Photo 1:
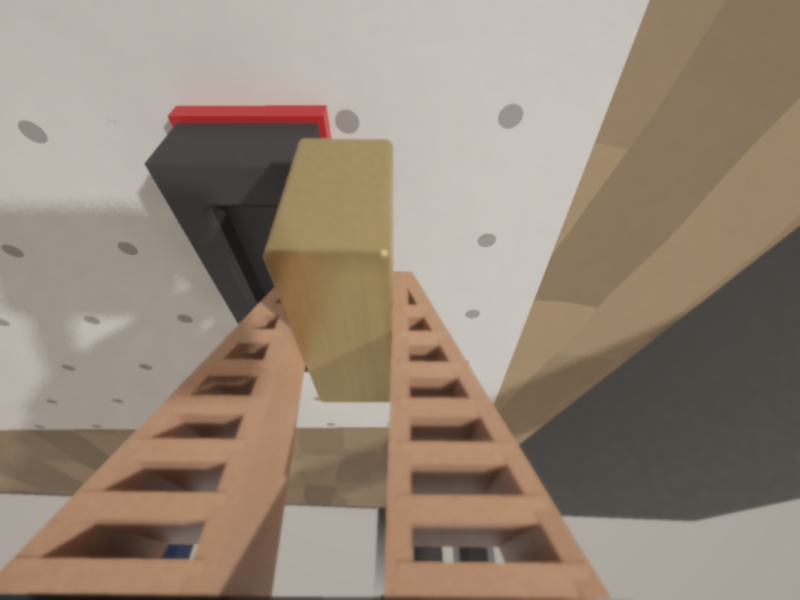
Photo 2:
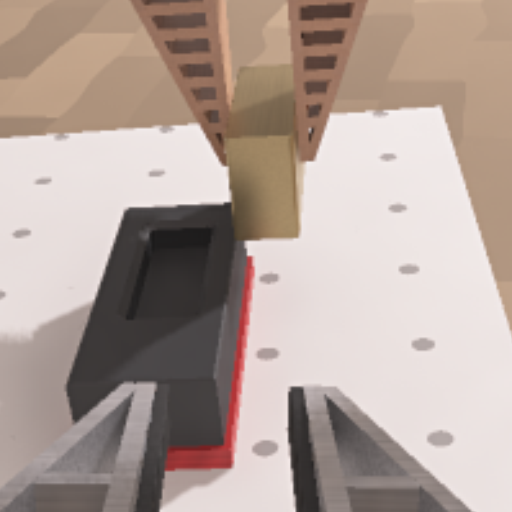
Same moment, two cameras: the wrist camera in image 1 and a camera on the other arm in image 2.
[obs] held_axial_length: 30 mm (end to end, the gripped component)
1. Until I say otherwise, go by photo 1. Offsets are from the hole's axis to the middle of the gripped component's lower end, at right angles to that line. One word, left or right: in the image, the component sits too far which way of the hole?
right
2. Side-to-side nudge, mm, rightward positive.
-19.0 mm
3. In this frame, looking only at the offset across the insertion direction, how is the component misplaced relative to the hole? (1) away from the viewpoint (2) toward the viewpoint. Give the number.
2
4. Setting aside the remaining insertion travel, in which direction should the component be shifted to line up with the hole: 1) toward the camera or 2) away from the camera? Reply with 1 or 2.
2
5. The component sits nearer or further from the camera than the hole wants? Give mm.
Nearer, 31.9 mm.
